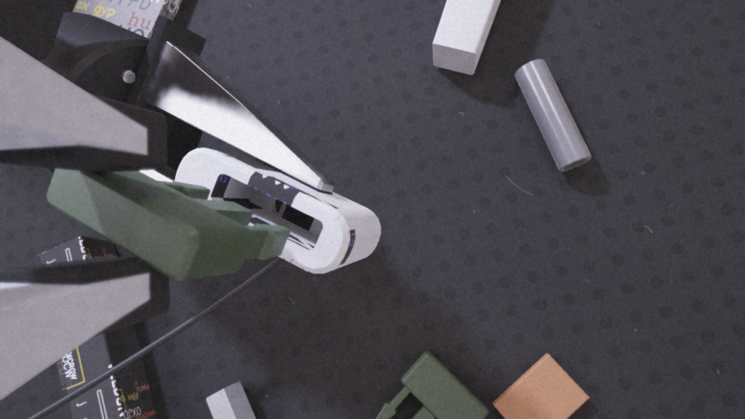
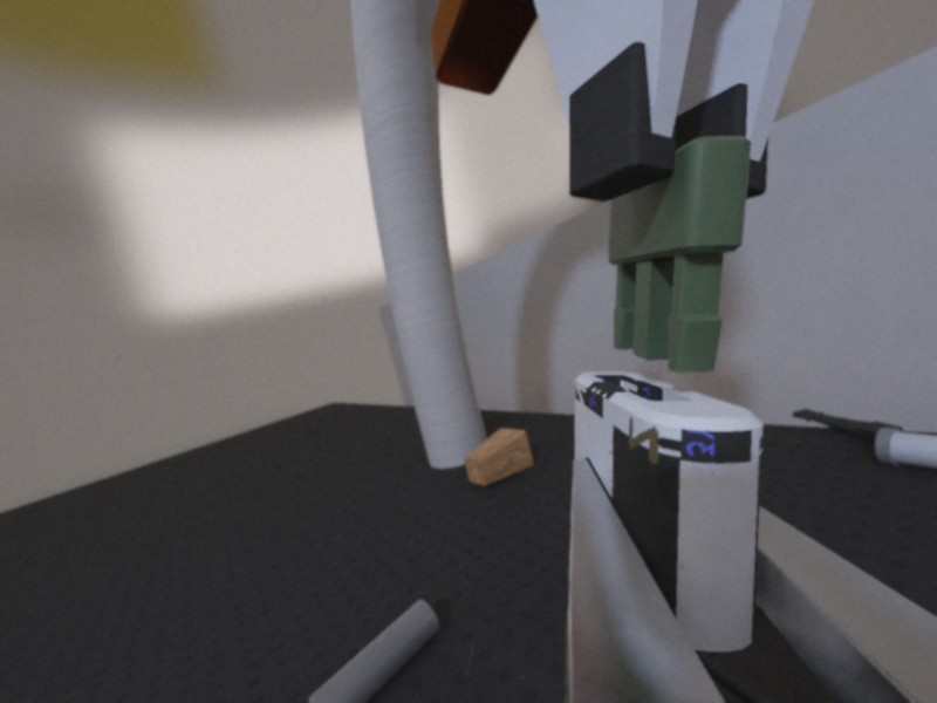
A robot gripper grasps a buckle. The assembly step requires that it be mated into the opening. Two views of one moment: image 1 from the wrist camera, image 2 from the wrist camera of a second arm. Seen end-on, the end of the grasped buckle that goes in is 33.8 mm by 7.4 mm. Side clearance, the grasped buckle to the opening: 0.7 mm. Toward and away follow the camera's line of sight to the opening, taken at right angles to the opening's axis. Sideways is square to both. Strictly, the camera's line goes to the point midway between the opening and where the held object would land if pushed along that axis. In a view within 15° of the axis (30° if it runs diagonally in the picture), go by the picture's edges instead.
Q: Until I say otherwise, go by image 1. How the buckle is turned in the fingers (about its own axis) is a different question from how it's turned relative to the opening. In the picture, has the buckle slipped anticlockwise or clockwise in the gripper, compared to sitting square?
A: clockwise
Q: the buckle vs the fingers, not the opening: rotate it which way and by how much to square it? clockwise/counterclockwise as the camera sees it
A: counterclockwise, 24°
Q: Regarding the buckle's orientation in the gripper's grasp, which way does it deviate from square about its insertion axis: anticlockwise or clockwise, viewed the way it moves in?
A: Clockwise
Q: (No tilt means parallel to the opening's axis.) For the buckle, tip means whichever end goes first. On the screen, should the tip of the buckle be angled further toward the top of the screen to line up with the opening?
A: Yes
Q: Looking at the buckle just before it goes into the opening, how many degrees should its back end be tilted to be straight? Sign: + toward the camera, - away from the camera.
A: +4°
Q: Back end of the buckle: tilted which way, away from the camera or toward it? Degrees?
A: Away from the camera, 4°
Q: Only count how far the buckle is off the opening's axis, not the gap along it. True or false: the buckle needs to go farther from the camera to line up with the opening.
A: False
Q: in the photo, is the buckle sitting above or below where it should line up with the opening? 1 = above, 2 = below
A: 2
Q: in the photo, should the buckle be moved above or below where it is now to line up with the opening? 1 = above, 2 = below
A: 1
